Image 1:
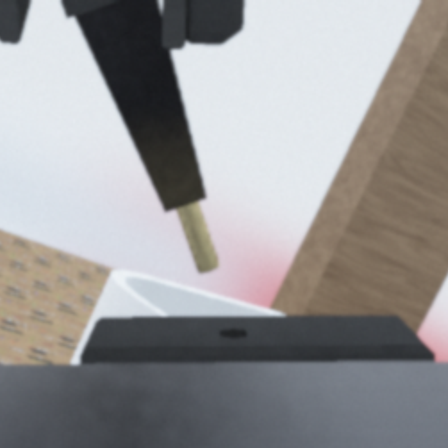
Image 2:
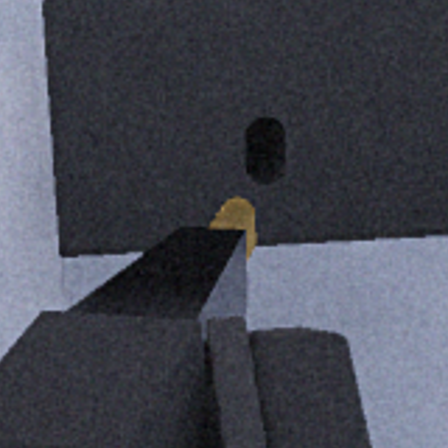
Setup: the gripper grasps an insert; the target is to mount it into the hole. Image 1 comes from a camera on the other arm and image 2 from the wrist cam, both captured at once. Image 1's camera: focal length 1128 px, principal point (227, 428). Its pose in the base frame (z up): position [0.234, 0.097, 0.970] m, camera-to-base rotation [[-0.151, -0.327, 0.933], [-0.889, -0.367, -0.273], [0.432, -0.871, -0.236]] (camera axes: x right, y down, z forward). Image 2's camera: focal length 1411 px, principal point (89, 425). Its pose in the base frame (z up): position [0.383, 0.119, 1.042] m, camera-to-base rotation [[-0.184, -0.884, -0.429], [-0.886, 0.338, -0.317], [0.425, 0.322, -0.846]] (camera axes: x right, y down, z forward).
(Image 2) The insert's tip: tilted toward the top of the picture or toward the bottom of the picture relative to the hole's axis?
up
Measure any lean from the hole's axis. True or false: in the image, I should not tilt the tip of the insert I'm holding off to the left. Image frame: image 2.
False
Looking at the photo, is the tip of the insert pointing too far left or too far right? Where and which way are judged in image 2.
It's pointing too far right.
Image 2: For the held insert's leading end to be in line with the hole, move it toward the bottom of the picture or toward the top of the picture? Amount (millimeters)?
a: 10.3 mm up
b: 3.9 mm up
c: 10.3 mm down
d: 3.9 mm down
b
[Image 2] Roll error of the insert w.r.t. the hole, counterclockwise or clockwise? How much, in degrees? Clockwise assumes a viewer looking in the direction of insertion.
0°
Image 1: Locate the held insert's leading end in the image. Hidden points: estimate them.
(208, 266)
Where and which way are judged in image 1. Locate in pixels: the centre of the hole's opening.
(233, 333)
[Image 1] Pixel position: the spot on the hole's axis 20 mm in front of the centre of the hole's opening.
(233, 145)
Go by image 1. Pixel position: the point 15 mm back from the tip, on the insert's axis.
(160, 127)
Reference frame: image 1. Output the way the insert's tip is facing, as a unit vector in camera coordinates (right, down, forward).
[0.31, 0.87, 0.37]
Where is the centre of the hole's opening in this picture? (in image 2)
(265, 151)
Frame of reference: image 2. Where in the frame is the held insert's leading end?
(239, 226)
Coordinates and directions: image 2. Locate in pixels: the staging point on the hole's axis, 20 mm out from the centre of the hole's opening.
(299, 215)
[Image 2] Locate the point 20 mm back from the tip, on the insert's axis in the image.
(162, 346)
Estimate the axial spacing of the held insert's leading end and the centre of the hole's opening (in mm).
7.8
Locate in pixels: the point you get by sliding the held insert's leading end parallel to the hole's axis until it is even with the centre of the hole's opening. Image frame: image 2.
(230, 201)
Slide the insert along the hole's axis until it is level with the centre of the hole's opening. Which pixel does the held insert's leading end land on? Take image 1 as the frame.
(209, 340)
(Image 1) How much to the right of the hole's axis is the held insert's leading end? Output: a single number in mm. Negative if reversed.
-2.7
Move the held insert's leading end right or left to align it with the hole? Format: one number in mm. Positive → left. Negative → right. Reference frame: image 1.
-2.7
